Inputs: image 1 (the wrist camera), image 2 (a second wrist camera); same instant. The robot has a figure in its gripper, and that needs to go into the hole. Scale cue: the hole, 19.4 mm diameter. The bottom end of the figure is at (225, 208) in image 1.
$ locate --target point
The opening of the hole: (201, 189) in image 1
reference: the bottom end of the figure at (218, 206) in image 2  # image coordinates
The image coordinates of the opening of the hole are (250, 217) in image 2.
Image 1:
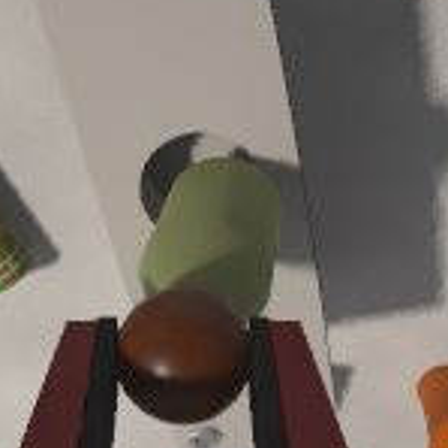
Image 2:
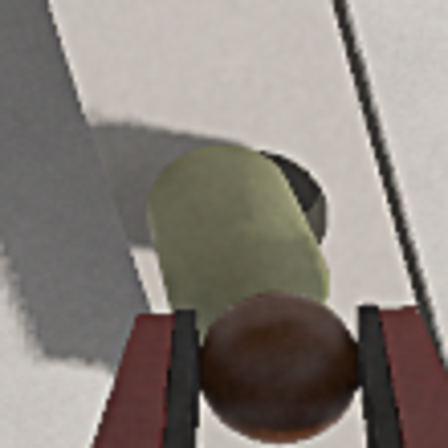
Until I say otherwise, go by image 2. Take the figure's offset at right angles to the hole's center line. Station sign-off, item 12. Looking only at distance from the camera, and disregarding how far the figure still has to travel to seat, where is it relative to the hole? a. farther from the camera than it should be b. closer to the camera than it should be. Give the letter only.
b
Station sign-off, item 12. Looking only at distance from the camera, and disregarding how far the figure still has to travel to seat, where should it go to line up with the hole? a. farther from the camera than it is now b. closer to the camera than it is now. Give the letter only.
a
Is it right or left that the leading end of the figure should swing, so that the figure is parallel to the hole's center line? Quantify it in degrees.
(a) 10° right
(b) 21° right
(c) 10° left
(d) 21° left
a
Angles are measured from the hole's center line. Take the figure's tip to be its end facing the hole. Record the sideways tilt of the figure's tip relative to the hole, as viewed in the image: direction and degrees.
Left, 10°
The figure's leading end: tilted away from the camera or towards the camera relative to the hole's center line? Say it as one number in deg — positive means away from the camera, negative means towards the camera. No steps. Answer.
+1
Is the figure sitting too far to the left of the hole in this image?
Yes
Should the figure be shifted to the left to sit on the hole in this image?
No
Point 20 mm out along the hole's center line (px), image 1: (203, 253)
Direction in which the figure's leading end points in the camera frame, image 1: [0.17, -0.64, 0.75]
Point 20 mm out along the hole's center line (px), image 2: (250, 297)
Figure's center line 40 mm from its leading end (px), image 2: (283, 379)
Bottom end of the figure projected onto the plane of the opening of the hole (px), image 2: (219, 200)
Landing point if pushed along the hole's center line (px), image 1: (224, 203)
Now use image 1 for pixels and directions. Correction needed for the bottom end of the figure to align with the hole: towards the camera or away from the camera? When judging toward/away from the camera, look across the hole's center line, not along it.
Towards
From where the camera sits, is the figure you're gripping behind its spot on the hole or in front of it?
Behind
